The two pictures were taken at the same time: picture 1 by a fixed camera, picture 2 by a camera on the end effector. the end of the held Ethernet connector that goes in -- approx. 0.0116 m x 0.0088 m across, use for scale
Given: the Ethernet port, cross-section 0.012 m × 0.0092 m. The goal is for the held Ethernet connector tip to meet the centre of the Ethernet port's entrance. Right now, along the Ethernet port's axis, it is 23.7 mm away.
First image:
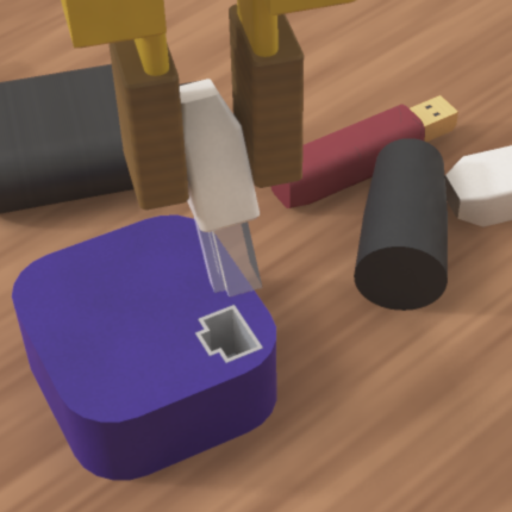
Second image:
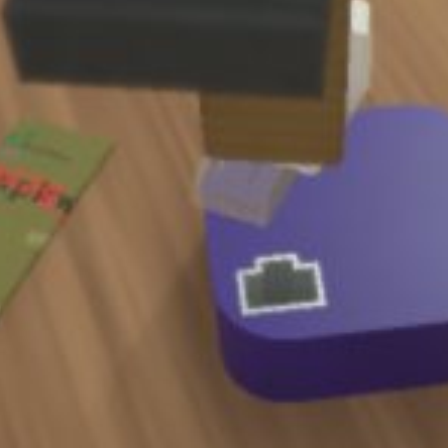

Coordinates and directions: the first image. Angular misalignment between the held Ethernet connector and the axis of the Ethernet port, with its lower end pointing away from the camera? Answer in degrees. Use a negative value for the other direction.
-20
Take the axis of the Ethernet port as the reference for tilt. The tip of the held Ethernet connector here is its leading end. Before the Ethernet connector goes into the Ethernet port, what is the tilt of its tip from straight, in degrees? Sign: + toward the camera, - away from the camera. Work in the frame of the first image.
+20°
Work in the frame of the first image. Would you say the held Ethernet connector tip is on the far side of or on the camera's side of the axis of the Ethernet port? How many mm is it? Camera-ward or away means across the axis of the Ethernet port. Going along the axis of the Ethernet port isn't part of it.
camera's side, 7 mm
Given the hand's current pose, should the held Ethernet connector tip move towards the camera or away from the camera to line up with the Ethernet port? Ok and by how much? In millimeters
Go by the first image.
away, 7 mm
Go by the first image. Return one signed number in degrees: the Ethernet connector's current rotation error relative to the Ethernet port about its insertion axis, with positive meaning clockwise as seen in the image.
12
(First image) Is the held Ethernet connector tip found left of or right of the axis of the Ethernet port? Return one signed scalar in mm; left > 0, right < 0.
-3
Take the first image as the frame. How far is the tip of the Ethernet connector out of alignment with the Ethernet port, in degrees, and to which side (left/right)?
9 degrees, right
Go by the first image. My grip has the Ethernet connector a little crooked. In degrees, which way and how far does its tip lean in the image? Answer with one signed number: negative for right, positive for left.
-9°
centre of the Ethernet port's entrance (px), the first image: x=230, y=333
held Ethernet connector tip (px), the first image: x=239, y=280
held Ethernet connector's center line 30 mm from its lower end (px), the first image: x=206, y=136
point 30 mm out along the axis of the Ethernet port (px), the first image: x=224, y=232
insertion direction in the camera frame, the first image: [0.00, 0.63, 0.78]
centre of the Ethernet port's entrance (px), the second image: x=280, y=288
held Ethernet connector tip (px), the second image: x=229, y=200
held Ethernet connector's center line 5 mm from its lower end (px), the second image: x=241, y=178
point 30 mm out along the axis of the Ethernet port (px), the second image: x=278, y=170
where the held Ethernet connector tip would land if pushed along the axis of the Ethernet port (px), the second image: x=236, y=290
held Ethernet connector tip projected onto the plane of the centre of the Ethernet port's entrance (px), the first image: x=243, y=357
